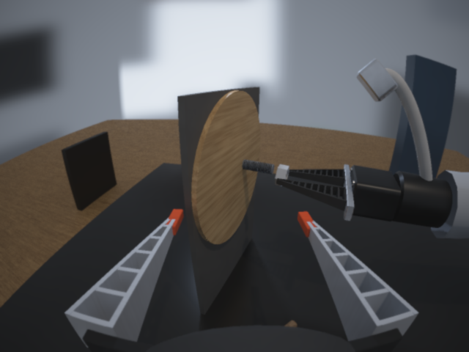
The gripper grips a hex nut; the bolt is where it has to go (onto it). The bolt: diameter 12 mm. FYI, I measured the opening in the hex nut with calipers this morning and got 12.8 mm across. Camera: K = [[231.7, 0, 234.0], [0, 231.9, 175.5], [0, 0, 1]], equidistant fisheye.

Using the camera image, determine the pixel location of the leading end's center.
(277, 174)
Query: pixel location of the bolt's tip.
(273, 169)
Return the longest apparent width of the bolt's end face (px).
10 px
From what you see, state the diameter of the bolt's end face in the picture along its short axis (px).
2 px
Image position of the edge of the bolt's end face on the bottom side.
(272, 174)
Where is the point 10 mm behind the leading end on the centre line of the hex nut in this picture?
(286, 176)
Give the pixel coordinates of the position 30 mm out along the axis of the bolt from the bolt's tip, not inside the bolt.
(299, 174)
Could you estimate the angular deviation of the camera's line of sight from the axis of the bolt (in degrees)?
78°
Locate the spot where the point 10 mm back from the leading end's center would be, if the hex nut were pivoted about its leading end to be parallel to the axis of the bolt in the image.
(286, 176)
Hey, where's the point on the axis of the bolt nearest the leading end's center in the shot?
(279, 170)
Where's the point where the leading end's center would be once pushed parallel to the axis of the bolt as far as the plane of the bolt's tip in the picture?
(270, 173)
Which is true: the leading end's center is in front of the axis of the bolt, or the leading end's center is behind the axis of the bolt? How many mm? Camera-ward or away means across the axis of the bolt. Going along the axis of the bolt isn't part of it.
Hard to tell from this view: probably between 20.0 mm in front and 2.0 mm behind. A closer look or another angle would help.
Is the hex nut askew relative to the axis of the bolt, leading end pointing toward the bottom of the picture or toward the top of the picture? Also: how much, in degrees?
up, 3°
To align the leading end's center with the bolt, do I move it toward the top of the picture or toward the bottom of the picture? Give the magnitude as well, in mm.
up, 4.4 mm
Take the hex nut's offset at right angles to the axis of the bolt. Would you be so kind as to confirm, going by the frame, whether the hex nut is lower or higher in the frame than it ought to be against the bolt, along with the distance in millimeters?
Lower, 4.4 mm
